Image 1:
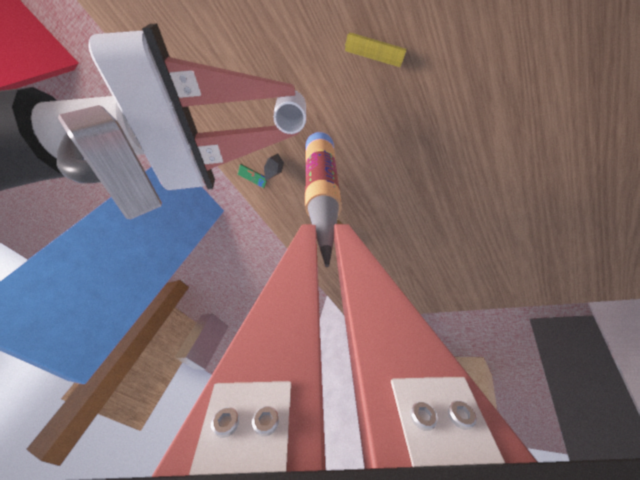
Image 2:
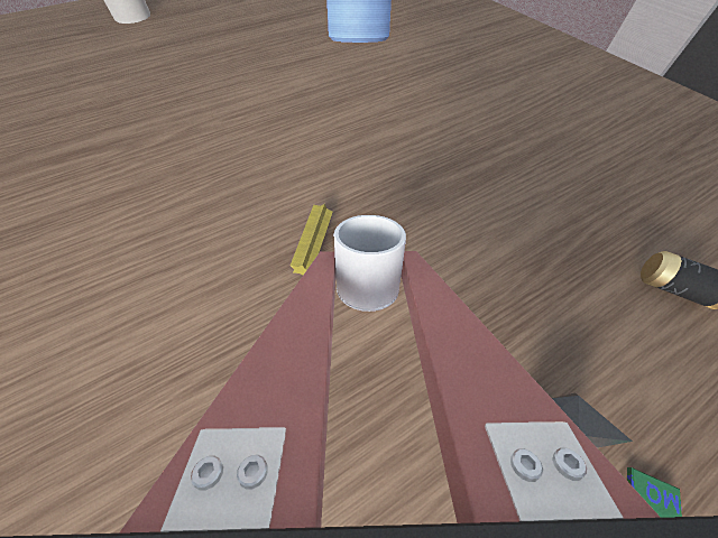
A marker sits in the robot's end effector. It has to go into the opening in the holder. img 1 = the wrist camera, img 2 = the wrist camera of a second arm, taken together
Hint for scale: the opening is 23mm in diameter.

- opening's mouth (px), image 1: (289, 118)
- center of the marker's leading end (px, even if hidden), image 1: (319, 144)
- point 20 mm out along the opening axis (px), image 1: (288, 129)
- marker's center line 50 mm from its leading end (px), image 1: (322, 188)
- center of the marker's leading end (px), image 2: (359, 39)
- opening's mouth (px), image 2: (370, 233)
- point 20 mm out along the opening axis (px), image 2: (372, 181)
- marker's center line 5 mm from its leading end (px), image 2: (359, 18)
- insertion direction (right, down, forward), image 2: [-0.01, 0.76, 0.65]
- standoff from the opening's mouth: 55 mm
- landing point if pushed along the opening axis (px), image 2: (357, 202)
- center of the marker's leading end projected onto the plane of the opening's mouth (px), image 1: (317, 112)
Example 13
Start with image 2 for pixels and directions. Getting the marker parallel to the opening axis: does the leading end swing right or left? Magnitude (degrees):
0 degrees
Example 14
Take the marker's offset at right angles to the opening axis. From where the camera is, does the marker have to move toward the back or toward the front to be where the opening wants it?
front
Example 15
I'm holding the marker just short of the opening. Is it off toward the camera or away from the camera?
It's off away from the camera.
